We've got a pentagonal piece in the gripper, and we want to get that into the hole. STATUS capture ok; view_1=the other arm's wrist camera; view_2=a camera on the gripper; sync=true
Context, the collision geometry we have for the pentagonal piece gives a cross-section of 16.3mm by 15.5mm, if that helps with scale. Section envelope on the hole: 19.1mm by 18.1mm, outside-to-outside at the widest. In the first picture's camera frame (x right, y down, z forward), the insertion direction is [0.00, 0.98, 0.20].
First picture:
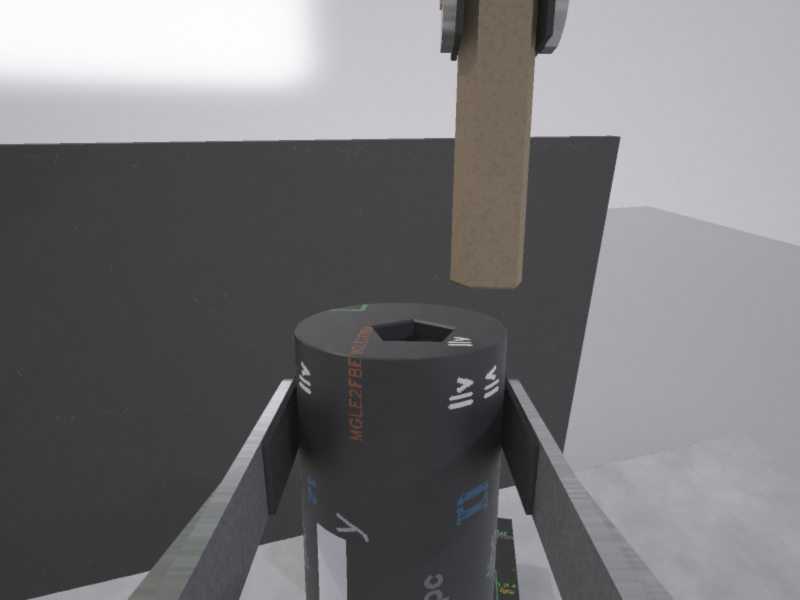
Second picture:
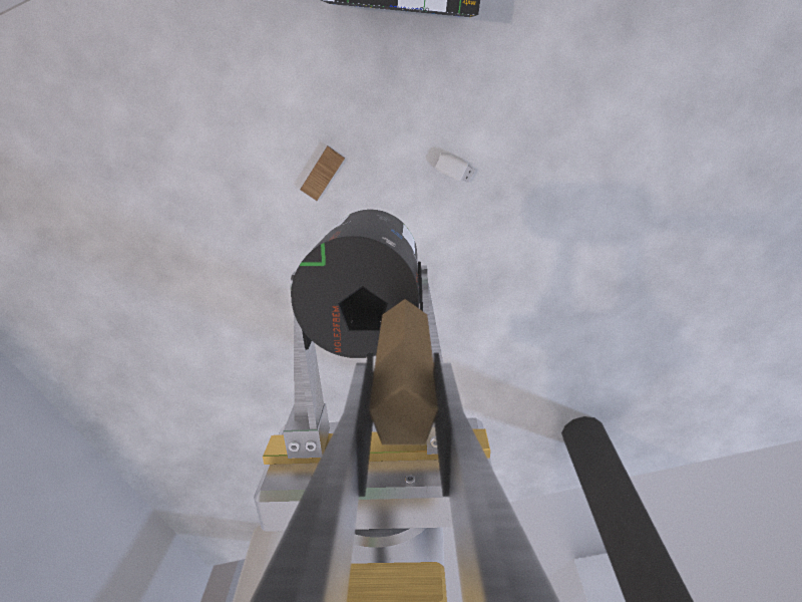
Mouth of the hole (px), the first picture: [413, 330]
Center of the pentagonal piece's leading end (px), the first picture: [487, 284]
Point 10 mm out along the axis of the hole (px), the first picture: [413, 287]
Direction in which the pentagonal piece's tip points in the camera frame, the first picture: [-0.01, 0.98, 0.18]
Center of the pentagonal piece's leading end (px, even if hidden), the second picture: [405, 320]
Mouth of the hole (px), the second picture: [363, 311]
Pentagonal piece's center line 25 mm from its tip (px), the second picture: [404, 347]
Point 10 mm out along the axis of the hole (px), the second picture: [360, 321]
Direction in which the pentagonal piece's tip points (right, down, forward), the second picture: [0.01, -0.29, 0.96]
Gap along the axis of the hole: 10.9 mm
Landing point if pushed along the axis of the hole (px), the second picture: [405, 310]
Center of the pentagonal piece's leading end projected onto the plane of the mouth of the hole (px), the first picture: [485, 330]
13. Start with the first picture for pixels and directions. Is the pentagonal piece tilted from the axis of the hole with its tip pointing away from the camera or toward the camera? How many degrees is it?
1° toward
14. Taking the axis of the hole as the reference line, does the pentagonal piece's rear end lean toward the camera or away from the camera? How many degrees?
1° away
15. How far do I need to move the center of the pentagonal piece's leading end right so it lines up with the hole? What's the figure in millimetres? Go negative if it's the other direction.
-16.4
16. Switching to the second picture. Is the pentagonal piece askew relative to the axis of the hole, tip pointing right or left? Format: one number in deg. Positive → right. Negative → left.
0
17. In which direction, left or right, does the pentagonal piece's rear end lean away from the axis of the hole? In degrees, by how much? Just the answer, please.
0°
